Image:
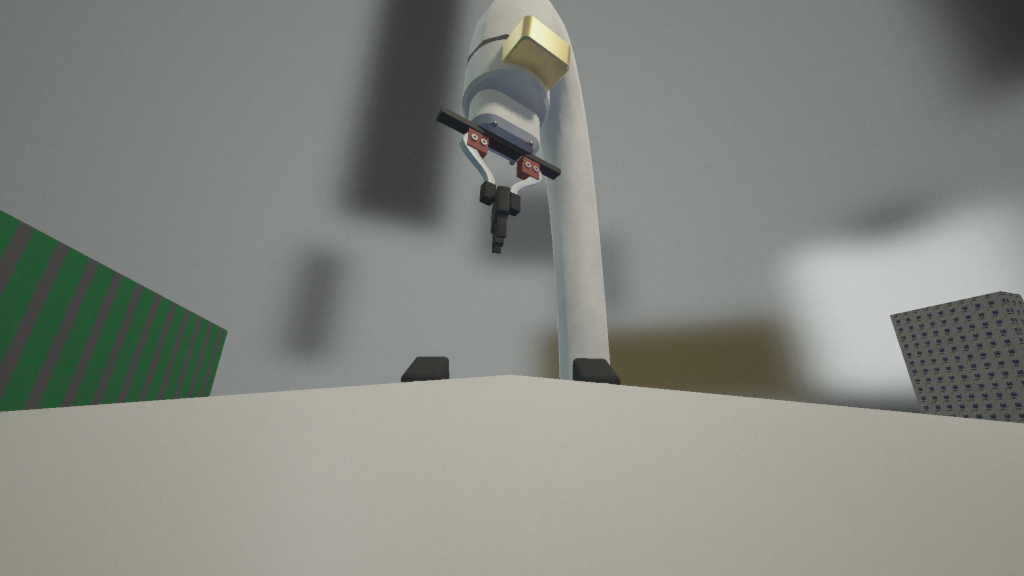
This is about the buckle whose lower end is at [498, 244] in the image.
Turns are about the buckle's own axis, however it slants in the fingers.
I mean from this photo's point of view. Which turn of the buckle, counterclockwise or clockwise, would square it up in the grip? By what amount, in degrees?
Clockwise, 24°
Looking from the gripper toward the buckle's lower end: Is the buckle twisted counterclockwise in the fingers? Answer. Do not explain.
No
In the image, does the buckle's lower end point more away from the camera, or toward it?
Toward
